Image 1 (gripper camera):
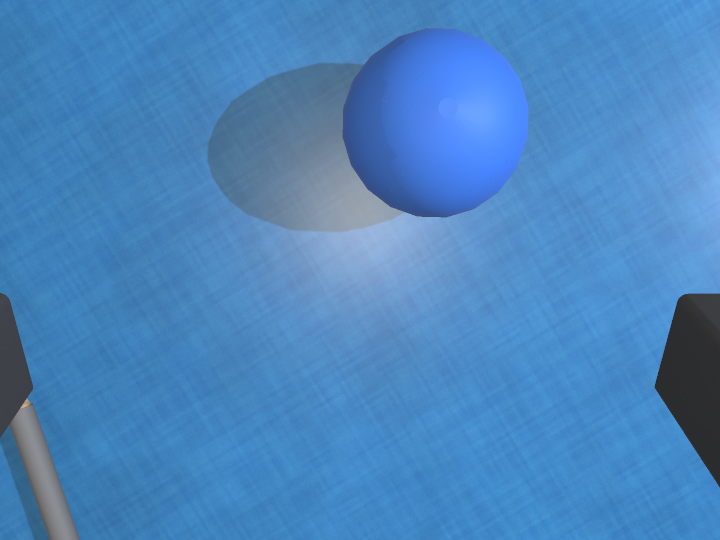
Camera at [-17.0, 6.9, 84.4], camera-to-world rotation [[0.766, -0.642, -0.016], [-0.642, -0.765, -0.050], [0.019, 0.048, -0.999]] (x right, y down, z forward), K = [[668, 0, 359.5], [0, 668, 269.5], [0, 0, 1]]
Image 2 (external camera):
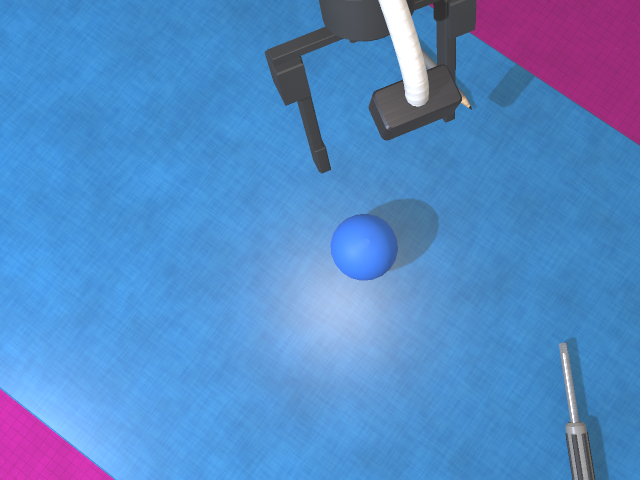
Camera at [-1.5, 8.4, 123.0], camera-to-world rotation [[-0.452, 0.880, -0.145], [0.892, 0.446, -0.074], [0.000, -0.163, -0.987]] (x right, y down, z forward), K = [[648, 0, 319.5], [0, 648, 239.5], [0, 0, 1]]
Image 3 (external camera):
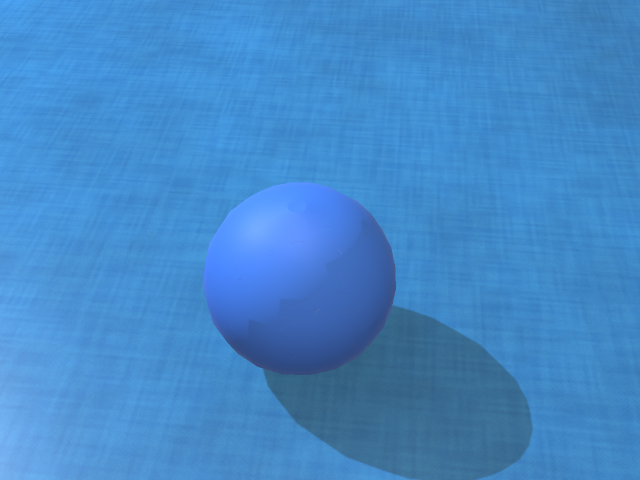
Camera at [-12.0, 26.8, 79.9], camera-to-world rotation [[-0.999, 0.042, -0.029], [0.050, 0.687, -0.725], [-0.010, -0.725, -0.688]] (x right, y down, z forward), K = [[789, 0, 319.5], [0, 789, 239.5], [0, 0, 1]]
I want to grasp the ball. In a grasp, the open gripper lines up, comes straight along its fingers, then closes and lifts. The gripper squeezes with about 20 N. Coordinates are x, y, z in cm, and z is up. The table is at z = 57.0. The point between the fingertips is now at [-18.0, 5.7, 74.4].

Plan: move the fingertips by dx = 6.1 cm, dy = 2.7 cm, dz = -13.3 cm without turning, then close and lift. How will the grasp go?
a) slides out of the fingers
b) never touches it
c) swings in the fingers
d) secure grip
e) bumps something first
d

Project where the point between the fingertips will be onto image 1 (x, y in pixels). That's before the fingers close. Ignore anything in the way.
[433, 110]

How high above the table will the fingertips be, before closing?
4.1 cm

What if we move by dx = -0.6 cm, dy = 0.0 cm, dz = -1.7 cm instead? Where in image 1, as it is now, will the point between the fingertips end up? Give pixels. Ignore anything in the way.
[321, 349]

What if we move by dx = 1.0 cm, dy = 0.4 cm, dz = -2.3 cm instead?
[373, 272]
